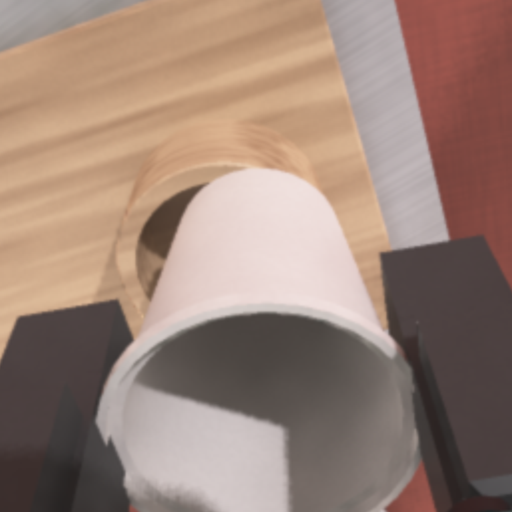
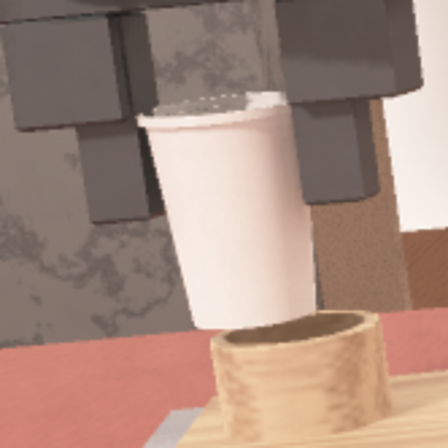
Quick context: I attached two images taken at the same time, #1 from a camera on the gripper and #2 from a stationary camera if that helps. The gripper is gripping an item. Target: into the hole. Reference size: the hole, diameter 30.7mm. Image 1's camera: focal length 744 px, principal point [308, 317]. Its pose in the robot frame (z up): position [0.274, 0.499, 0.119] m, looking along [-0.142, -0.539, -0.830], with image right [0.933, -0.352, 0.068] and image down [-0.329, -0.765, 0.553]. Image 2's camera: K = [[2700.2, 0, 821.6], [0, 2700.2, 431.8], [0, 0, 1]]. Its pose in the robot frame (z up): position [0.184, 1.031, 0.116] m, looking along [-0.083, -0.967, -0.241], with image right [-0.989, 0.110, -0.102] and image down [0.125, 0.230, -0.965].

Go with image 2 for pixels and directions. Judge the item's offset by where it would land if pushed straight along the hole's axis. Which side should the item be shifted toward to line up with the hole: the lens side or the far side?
the far side

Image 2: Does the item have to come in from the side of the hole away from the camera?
No

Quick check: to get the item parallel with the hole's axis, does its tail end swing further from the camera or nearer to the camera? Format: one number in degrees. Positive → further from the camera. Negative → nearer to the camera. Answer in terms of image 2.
0

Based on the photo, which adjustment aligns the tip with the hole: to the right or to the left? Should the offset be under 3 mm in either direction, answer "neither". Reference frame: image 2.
Right
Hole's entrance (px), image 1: [227, 265]
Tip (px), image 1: [260, 244]
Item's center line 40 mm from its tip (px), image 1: [264, 405]
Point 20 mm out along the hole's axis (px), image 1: [224, 331]
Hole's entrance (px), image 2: [295, 328]
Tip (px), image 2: [255, 316]
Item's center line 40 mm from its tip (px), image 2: [227, 133]
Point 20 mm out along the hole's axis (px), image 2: [281, 238]
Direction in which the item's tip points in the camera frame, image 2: [0.10, 0.97, 0.24]
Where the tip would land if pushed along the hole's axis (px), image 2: [258, 335]
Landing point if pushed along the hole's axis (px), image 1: [259, 232]

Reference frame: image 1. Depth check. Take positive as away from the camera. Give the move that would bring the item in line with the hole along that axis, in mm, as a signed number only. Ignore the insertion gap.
+6.4
